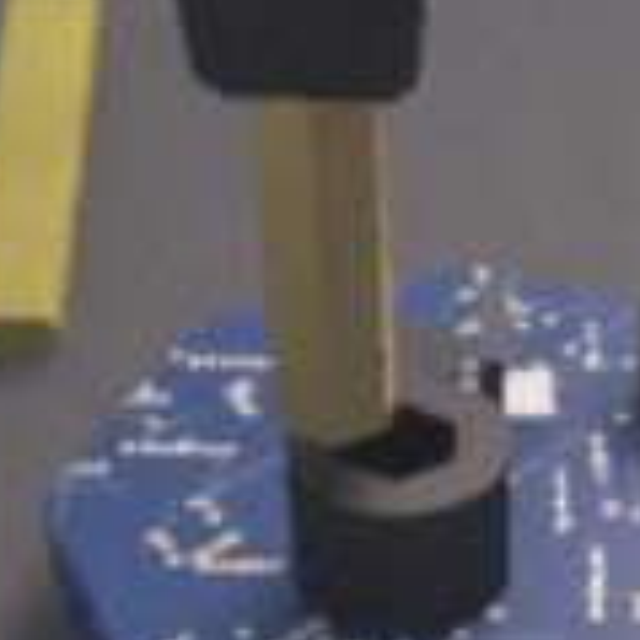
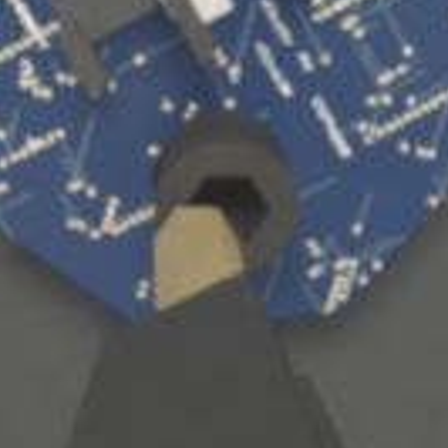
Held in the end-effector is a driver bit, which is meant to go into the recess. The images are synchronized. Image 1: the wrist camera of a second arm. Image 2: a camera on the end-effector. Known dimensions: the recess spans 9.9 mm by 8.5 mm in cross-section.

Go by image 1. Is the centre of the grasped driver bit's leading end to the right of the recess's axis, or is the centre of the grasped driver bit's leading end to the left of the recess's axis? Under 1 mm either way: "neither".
left

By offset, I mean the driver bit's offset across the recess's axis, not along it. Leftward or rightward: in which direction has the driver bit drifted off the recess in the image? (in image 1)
Leftward

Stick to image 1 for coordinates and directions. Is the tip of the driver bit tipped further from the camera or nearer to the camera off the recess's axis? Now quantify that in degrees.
0 degrees
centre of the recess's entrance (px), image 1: (397, 441)
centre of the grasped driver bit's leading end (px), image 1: (335, 412)
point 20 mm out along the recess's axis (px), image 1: (389, 207)
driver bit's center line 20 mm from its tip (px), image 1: (320, 173)
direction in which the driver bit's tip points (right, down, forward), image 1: [-0.05, 0.73, 0.68]
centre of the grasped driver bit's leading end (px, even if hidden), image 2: (195, 239)
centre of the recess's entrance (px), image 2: (226, 210)
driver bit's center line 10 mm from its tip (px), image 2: (199, 275)
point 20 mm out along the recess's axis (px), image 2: (241, 282)
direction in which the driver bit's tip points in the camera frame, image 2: [-0.06, -0.18, 0.98]
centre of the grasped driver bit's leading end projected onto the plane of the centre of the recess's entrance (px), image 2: (194, 229)
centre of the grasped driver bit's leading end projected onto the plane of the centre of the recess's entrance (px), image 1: (337, 443)

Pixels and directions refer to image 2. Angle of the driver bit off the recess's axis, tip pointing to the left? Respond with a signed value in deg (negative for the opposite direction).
0

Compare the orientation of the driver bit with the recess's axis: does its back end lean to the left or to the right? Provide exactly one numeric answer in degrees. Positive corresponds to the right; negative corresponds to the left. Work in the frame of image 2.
0
